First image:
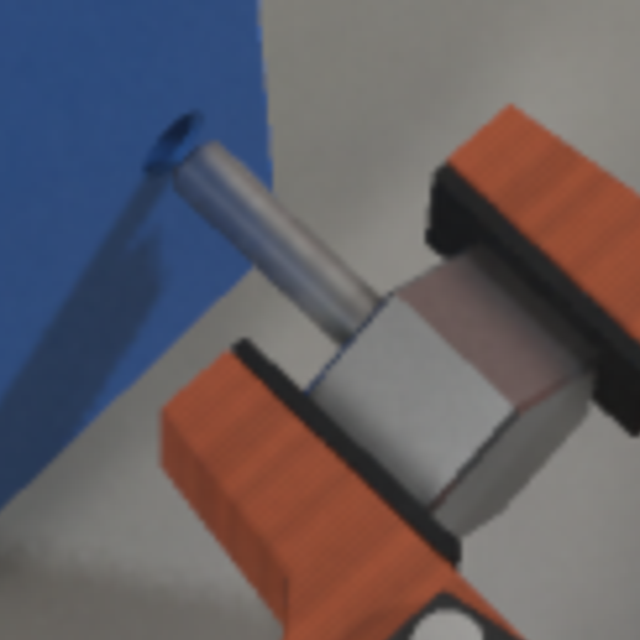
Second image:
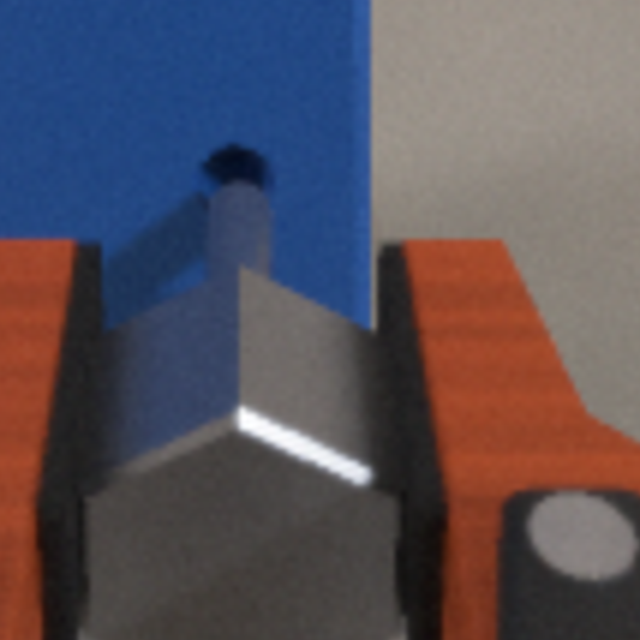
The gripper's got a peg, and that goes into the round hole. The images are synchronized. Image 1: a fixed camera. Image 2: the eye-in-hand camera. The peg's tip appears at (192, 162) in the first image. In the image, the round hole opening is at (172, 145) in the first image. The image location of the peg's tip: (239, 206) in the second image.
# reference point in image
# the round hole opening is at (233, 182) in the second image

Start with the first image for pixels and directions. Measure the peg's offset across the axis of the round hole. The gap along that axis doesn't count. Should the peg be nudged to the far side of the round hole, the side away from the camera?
No
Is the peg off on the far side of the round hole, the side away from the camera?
Yes
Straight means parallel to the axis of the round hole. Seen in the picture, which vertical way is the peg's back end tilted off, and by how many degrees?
Down, 3.5°
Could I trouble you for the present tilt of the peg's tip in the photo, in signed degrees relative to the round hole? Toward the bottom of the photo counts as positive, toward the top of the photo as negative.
-3.5°
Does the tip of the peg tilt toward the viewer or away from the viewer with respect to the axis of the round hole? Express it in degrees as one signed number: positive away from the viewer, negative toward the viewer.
-1.8
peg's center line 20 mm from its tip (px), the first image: (401, 361)
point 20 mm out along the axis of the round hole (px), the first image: (392, 330)
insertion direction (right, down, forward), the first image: [-0.74, -0.64, 0.22]
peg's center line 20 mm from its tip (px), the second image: (240, 419)
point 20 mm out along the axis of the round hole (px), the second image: (249, 373)
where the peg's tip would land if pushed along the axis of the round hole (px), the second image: (238, 194)
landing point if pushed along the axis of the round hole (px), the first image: (177, 149)
